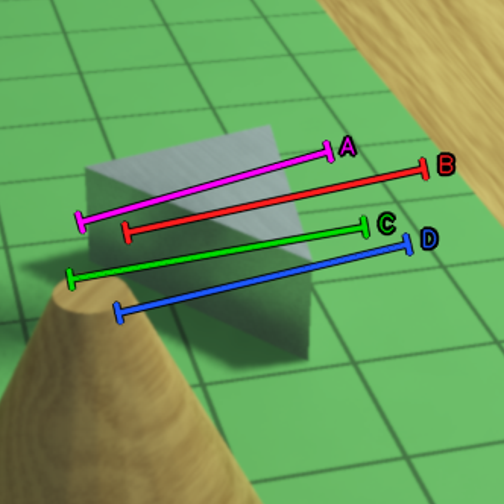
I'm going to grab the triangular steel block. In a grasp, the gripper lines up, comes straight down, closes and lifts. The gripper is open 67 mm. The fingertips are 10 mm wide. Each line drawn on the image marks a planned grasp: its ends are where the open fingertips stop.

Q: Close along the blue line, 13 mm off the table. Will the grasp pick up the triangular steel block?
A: Yes.
